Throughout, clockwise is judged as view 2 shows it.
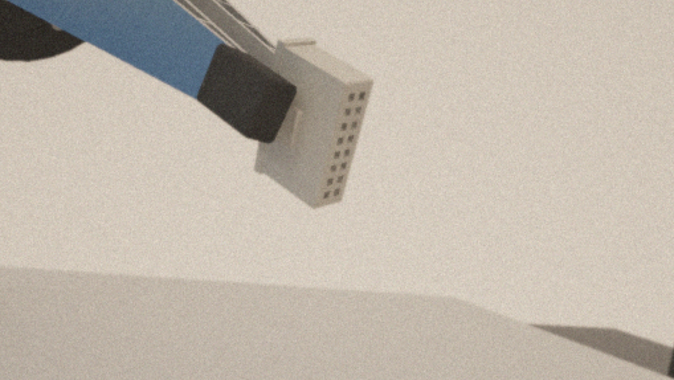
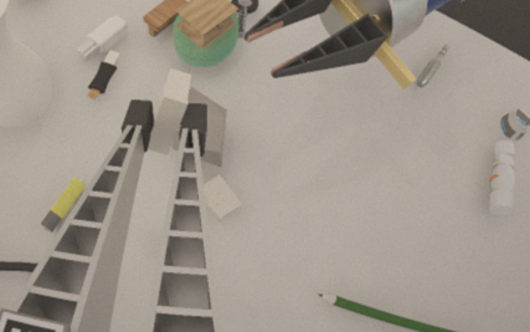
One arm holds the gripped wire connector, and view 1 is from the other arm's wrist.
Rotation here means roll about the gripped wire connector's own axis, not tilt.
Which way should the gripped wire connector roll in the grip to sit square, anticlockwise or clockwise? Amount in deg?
anticlockwise, 18 degrees
